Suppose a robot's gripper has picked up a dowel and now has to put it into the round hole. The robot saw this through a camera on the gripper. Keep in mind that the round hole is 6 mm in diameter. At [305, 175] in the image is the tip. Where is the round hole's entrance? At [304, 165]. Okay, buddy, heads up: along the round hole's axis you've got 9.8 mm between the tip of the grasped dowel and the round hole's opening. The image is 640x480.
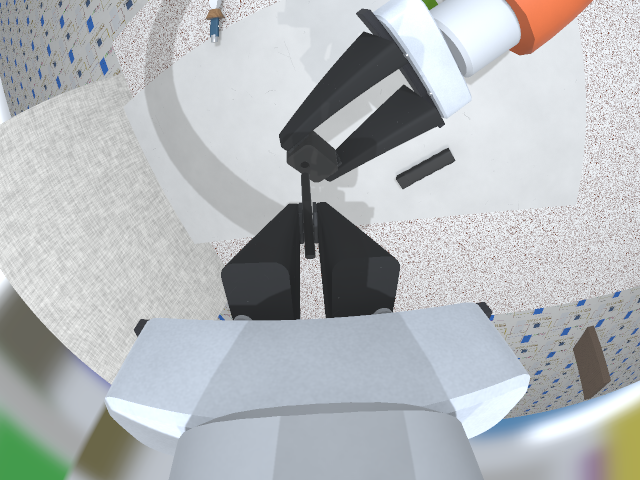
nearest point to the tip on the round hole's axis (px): [305, 175]
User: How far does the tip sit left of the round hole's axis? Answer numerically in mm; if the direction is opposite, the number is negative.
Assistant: 0.0
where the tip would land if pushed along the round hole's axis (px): [304, 165]
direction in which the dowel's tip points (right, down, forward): [-0.08, -0.88, 0.47]
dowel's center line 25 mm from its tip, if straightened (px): [306, 205]
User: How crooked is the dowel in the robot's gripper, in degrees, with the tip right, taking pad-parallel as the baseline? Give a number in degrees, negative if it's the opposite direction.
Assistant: -1
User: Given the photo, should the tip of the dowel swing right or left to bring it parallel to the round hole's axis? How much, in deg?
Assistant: 1° right
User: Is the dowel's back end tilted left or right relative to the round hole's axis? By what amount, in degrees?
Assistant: 1° right
